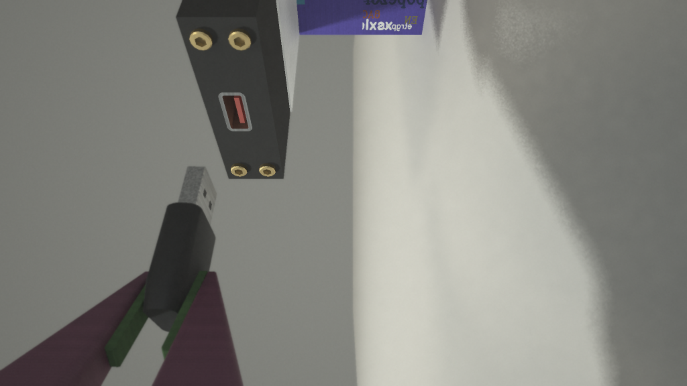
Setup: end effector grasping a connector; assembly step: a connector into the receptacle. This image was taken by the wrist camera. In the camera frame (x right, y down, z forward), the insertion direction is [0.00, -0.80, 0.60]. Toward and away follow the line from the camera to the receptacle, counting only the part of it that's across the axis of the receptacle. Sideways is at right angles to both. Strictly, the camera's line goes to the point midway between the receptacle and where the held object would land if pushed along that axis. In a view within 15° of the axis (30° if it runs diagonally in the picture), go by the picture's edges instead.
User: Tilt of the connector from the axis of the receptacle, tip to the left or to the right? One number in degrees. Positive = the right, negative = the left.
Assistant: 0
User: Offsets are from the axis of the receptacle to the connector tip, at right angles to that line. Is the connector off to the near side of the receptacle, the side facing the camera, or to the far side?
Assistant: far
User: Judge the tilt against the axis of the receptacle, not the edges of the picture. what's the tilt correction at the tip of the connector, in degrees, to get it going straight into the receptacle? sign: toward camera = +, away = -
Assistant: -3°
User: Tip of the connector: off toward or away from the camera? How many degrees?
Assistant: Toward, 3°
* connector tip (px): [202, 180]
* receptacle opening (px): [235, 112]
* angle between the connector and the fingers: 31°
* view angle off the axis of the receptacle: 45°
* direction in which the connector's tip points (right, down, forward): [0.02, -0.83, 0.56]
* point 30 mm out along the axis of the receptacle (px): [218, 199]
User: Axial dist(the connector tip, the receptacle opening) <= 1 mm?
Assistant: no
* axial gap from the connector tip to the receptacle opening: 23.8 mm
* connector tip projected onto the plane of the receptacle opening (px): [218, 113]
